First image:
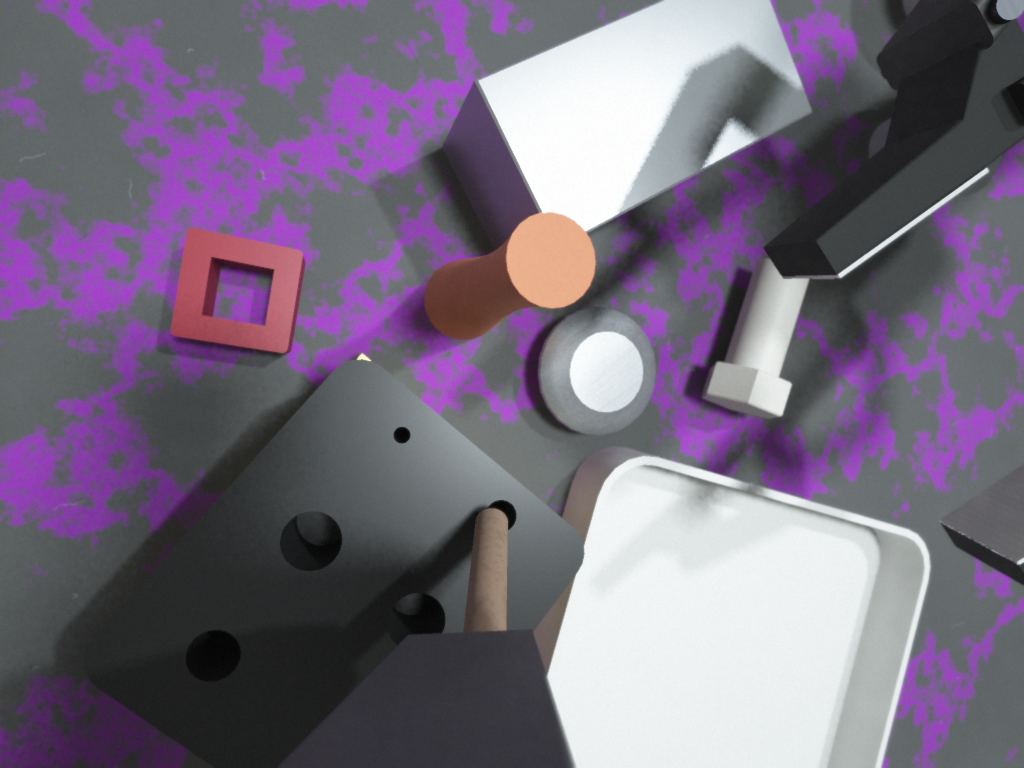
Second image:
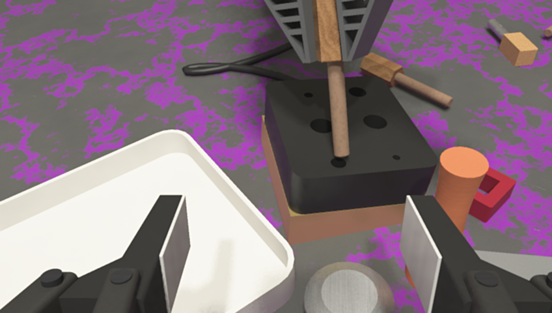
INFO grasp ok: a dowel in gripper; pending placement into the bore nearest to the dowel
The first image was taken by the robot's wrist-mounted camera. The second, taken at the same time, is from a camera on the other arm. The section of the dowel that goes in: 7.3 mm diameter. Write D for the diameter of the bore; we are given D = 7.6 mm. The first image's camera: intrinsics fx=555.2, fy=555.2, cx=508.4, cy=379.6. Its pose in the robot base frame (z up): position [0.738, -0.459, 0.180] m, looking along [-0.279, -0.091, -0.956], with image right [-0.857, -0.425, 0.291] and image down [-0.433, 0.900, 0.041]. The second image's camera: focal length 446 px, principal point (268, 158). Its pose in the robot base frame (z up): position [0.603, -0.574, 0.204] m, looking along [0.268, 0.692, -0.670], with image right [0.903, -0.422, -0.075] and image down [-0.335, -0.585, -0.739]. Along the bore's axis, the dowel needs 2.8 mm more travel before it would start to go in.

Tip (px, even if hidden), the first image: (491, 520)
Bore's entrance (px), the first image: (500, 516)
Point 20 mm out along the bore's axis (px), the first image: (519, 537)
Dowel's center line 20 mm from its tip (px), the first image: (488, 579)
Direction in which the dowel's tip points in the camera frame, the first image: [0.01, -0.33, 0.94]
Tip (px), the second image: (341, 155)
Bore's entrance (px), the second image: (338, 162)
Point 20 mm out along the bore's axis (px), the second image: (344, 129)
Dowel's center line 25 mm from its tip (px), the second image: (338, 104)
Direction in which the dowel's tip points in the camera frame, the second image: [0.12, 0.94, 0.31]
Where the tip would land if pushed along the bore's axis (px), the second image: (341, 159)
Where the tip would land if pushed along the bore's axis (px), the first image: (489, 517)
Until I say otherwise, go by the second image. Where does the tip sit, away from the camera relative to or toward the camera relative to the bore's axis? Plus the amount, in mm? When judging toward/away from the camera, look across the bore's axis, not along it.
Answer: 2.4 mm away
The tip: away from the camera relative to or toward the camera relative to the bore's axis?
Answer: Away
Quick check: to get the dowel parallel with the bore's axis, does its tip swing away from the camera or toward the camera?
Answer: Away
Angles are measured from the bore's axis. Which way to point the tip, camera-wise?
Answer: Away from the camera.
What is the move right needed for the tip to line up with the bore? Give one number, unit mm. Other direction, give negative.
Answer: -0.9
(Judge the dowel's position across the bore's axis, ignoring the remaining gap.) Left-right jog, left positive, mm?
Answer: 0.9 mm
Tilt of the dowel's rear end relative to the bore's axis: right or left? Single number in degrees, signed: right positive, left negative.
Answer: -14
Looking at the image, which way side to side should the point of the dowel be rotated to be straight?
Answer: Left
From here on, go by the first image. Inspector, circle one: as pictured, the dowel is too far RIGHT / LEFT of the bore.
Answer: Left
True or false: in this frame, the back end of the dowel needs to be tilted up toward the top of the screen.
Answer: True
